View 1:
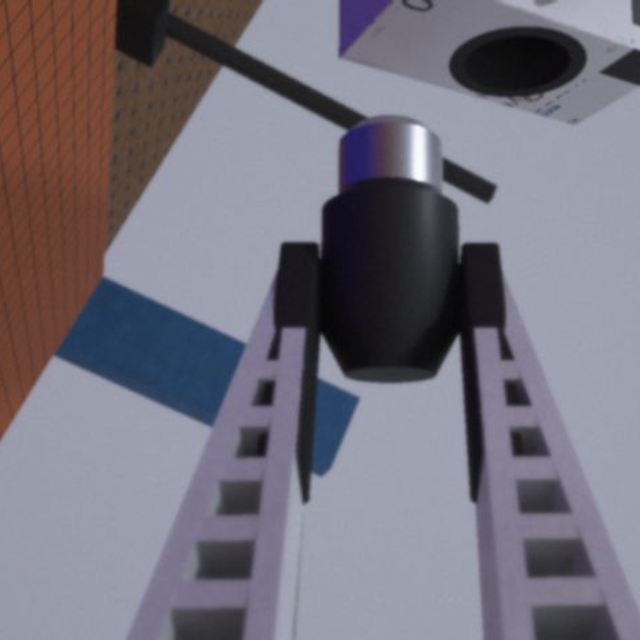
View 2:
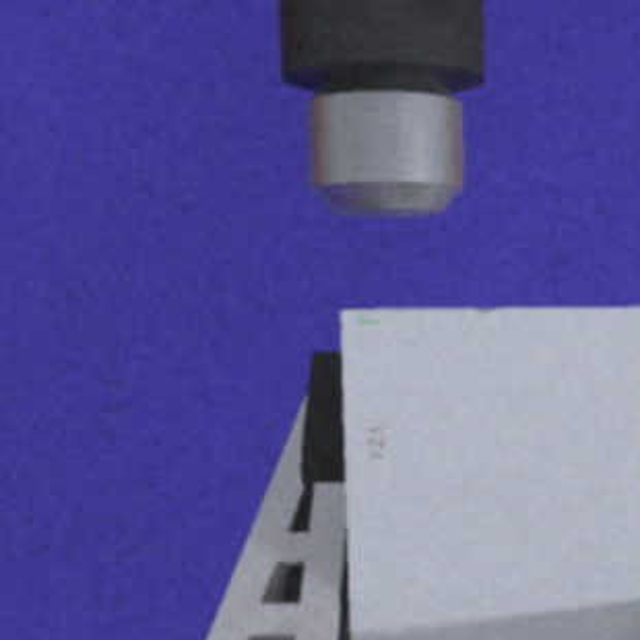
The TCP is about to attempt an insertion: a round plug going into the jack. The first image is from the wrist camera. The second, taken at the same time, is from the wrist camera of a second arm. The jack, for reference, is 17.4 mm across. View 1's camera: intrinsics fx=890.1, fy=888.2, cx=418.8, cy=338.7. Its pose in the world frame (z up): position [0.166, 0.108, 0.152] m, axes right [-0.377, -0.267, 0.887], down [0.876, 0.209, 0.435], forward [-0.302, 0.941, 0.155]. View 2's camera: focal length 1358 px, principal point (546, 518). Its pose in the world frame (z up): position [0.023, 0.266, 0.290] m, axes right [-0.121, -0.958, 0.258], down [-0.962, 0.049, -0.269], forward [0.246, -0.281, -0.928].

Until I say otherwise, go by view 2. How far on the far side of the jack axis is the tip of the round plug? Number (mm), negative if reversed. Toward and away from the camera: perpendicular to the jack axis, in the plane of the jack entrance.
+17.6
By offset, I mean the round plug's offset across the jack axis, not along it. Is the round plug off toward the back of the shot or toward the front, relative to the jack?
Toward the back
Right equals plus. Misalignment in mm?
-11.3 mm
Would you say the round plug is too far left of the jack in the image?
Yes
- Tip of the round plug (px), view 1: (390, 131)
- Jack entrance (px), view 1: (517, 64)
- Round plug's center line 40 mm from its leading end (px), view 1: (390, 371)
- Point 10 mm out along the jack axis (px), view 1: (519, 120)
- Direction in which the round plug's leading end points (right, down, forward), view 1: [-0.01, -0.98, 0.22]
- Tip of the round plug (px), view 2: (387, 212)
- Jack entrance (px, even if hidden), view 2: (498, 310)
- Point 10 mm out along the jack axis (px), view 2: (497, 206)
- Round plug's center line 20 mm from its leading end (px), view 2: (382, 22)
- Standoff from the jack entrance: 10.9 mm
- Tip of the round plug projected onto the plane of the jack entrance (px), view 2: (389, 312)
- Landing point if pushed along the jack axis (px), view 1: (390, 70)
